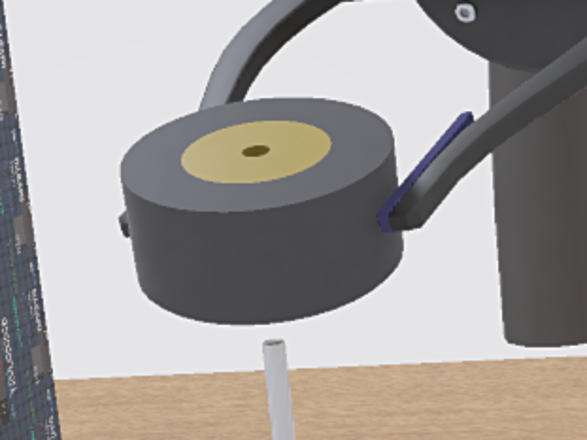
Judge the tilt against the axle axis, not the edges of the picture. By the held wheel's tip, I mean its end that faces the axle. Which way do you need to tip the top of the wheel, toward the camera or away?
away
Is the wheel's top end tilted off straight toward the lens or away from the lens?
Toward the lens, 17.9 degrees.
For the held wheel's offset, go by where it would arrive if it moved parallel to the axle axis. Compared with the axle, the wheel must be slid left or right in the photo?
Left
